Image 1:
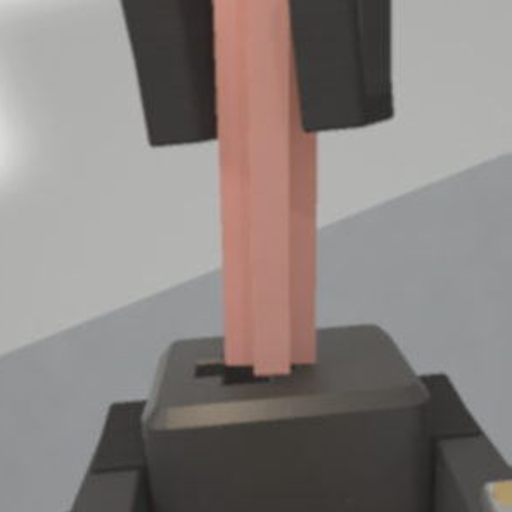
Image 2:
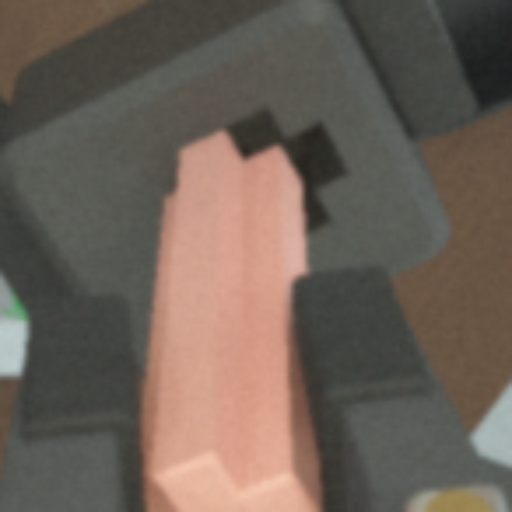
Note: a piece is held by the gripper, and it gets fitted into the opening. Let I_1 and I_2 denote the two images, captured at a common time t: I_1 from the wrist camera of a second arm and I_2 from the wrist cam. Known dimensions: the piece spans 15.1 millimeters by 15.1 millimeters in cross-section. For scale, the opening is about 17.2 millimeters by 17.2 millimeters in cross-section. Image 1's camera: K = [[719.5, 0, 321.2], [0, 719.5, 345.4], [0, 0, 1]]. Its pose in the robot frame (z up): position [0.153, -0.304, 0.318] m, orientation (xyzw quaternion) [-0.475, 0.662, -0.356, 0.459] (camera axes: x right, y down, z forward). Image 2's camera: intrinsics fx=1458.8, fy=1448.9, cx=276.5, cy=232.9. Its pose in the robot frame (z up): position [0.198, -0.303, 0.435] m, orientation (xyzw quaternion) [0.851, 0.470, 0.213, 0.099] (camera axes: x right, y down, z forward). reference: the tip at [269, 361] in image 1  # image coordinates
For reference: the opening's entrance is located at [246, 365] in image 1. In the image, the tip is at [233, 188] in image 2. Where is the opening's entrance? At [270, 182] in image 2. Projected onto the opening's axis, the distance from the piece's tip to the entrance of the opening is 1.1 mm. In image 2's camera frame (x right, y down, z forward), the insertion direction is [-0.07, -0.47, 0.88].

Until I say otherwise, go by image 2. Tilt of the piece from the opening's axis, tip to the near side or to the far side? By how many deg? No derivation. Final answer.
near side, 1.3°
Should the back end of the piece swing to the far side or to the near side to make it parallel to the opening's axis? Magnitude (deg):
near side, 1.3°
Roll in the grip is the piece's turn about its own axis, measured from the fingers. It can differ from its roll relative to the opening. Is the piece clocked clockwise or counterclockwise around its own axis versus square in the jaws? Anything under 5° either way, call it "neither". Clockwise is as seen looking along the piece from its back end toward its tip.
counterclockwise
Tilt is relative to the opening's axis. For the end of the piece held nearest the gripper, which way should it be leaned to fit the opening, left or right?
right
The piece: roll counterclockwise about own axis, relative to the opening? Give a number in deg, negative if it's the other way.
0.1
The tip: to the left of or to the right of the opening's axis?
left
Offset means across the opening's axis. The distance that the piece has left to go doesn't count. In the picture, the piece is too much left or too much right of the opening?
Too much left
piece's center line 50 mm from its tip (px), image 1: [266, 47]
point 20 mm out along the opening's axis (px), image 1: [235, 252]
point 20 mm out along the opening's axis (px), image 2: [283, 263]
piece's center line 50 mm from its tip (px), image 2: [227, 450]
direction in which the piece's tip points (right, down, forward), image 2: [-0.02, -0.50, 0.87]
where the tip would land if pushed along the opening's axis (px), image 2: [232, 184]
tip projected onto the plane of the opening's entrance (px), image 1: [270, 366]
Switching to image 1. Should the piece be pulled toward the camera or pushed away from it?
pushed
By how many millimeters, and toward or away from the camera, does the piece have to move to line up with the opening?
2 mm away from the camera.
